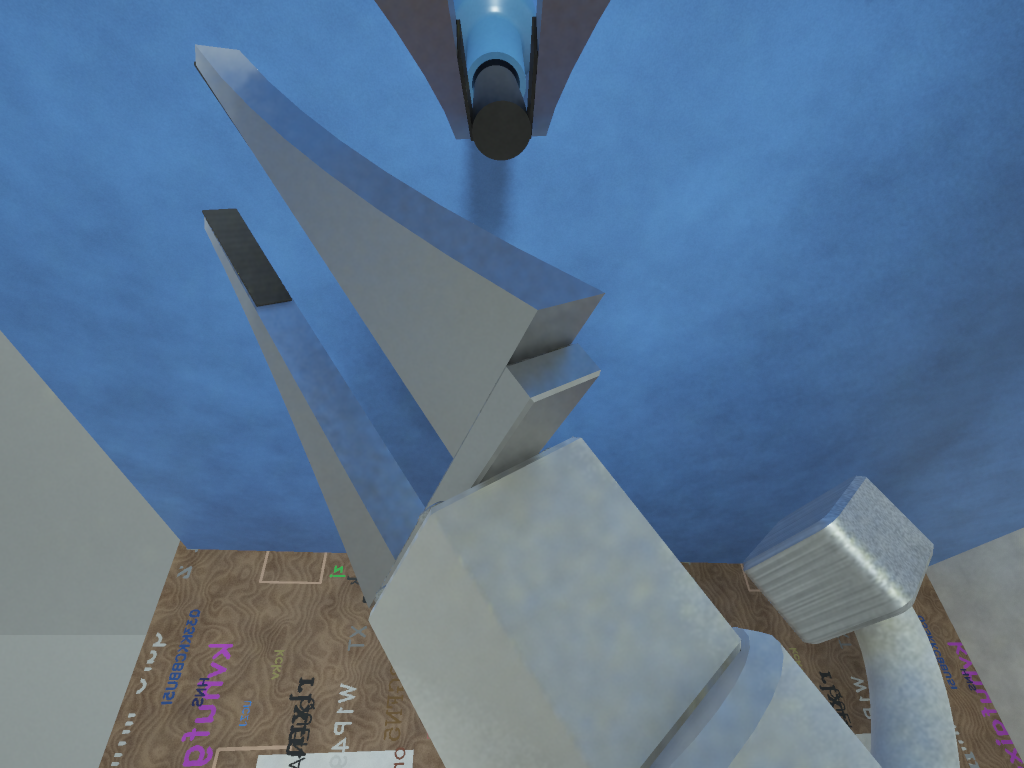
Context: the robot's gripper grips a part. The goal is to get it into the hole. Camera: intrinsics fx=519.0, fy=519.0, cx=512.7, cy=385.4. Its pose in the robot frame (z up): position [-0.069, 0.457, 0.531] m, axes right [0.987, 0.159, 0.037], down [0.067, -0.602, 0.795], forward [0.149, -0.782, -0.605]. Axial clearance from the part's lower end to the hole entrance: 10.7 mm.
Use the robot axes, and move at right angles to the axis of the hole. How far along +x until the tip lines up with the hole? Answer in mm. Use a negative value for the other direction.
0.7
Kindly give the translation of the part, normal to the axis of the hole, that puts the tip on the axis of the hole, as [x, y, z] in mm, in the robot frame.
[0.7, -3.2, 0.0]
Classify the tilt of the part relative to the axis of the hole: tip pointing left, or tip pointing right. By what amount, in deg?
2 deg left
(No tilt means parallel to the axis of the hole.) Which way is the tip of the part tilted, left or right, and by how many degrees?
Left, 2 degrees
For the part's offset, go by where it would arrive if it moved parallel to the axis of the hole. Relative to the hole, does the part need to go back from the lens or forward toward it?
Back from the lens, 3.3 mm.
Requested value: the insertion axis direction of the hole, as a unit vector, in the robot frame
[0.00, 0.00, -1.00]
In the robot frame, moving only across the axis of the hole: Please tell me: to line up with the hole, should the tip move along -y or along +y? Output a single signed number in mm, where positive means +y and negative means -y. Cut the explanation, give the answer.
-3.2
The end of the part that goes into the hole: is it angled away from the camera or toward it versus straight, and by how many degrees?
Away from the camera, 2°
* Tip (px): [495, 89]
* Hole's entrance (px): [496, 85]
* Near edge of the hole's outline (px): [495, 58]
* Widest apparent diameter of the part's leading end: 46 px
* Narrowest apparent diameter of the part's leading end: 43 px
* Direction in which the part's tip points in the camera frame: [-0.08, -0.77, 0.63]
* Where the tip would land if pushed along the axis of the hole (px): [495, 75]
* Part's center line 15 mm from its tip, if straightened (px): [496, 111]
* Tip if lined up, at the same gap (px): [496, 99]
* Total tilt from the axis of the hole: 3 deg
